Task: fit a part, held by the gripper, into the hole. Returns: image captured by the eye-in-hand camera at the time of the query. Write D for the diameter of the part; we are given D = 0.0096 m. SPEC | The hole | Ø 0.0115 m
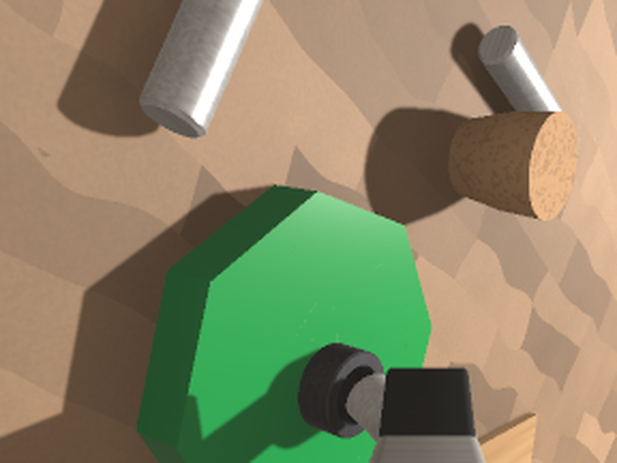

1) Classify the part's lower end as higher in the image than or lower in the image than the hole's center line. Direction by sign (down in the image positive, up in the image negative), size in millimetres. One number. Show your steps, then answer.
Leading end at [366, 393], hole at [358, 395]
Gap along the axis ≈ 1.6 mm
Pushed straight in, it lands at [359, 391]
Its miss has a component of 4.6 px up in the image
Scale that way ≈ 5.47 px/mm
Offset = 4.6 / 5.47 = 0.8 mm
So: -0.8
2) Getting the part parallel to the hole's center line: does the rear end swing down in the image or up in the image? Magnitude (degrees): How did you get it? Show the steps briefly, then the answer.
Leading end at [366, 393]
10 mm back along its center line: [398, 425]
If it were straight, that would be at [410, 408]
The difference has a component of 20.5 px down in the image
At about 5.73 px/mm, that's 20.5 / 5.73 = 3.6 mm
Its rear end leans asin(3.6 / 10) = 21° that way, so its leading end points up in the image
So: 21° up
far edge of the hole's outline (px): [375, 401]
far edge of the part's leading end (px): [379, 398]
